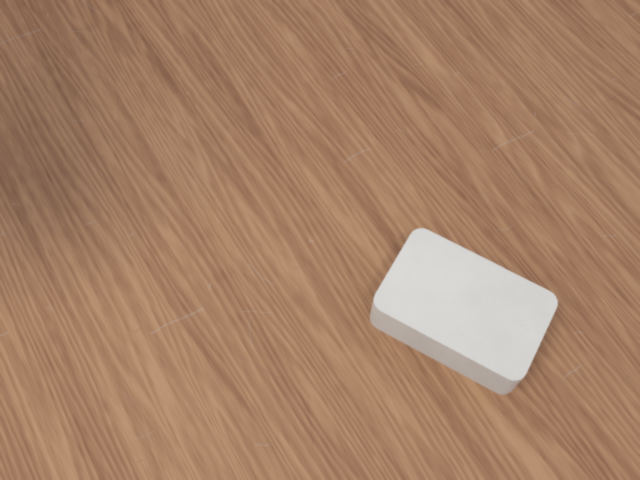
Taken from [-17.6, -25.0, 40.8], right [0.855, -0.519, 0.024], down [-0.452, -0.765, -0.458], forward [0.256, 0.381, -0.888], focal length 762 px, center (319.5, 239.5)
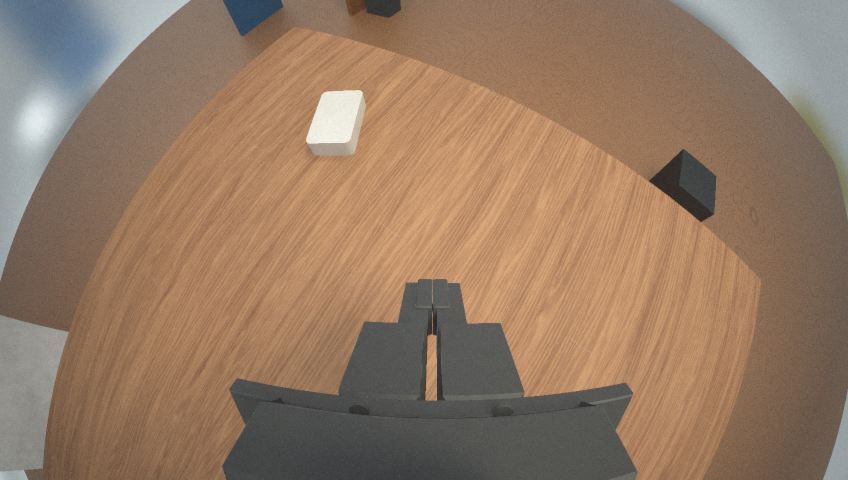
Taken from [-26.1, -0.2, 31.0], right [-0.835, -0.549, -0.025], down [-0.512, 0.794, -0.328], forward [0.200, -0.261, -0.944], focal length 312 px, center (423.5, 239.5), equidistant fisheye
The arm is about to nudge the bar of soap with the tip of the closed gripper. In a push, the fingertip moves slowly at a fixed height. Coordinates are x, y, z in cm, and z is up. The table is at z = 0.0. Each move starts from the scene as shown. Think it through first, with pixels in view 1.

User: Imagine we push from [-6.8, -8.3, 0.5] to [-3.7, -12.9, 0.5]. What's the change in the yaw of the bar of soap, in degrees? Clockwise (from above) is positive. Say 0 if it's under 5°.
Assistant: Center of mass: [461, 309]
Path: [314, 253] to [400, 290]
The line of the push goes through the center of mass.
That leaves almost no lever to turn it.
Answer: 0

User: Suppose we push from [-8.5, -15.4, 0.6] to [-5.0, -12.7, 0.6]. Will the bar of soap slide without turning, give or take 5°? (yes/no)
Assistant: Center of mass: [461, 309]
Path: [354, 368] to [380, 297]
Looking along the push, its line passes 4.5 cm left of the center of mass.
Pushing on the left turns it clockwise.
Answer: no

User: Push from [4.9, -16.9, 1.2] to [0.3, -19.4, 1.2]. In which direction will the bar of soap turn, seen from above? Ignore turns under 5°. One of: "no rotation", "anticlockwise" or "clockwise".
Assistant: Center of mass: [461, 309]
Path: [563, 271] to [528, 346]
Looking along the push, its line passes 4.1 cm left of the center of mass.
Pushing on the left turns it clockwise.
Answer: clockwise

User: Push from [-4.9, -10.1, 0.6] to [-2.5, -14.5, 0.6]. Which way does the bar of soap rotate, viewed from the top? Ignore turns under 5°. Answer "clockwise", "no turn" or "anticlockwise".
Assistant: Center of mass: [461, 309]
Path: [357, 261] to [434, 302]
The line of the push goes through the center of mass.
That leaves almost no lever to turn it.
Answer: no turn
